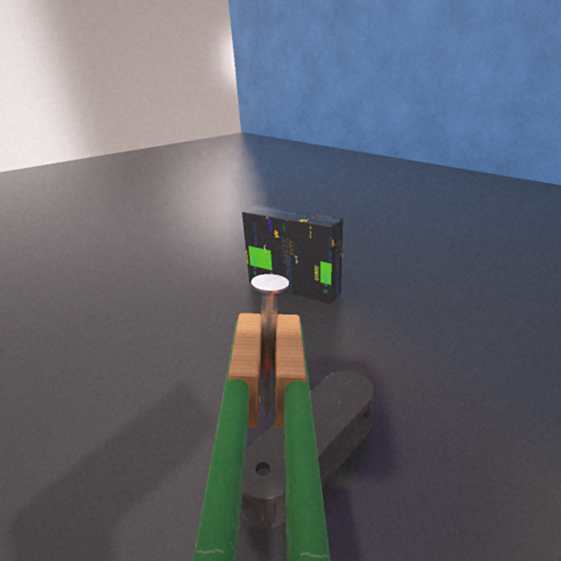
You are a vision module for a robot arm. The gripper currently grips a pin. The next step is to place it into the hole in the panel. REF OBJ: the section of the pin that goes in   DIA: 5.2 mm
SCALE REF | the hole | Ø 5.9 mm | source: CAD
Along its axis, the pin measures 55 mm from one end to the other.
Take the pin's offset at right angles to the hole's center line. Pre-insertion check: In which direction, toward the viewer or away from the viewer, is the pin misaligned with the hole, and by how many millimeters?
Away from the viewer, 3.9 mm

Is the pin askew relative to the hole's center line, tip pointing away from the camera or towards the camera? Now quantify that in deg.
towards, 3.7°

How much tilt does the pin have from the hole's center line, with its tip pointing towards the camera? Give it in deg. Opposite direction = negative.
+3.7

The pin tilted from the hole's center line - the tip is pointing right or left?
left

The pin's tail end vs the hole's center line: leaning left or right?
right

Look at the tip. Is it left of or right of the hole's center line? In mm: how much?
right, 3.4 mm

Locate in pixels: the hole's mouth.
[262, 468]

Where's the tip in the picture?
[266, 417]

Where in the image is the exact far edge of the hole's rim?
[262, 461]

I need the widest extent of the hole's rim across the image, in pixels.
15 px

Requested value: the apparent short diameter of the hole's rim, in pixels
14 px

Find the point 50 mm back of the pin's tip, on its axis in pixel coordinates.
[269, 295]

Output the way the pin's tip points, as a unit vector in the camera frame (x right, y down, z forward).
[-0.02, 0.91, 0.42]

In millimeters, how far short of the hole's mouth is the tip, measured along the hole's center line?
23.6 mm

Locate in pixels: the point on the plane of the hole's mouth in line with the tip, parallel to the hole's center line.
[270, 458]
